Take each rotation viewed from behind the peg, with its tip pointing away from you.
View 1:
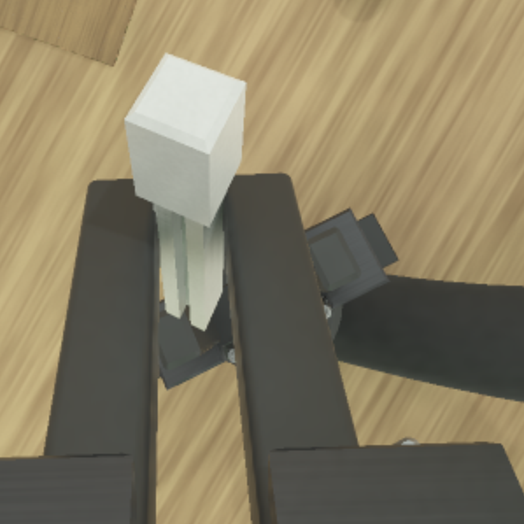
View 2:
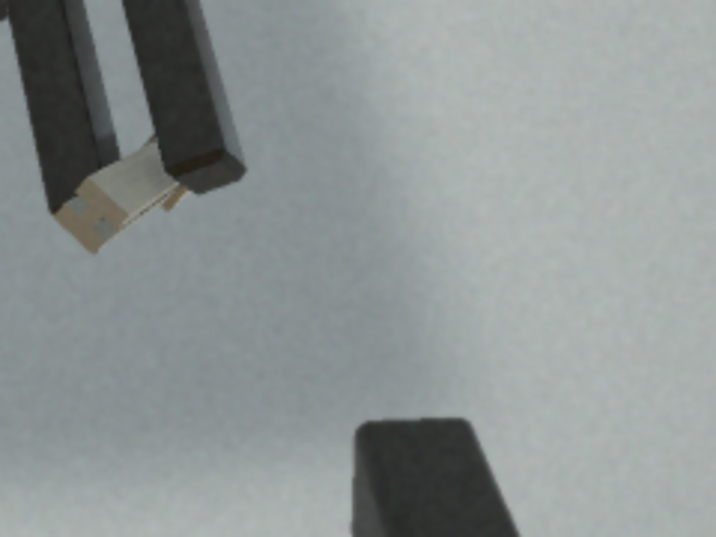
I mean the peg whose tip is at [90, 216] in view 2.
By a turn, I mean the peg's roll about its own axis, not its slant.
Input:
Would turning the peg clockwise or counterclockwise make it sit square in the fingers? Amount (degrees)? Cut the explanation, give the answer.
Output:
28 degrees counterclockwise
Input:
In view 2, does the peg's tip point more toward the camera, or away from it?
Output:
Toward
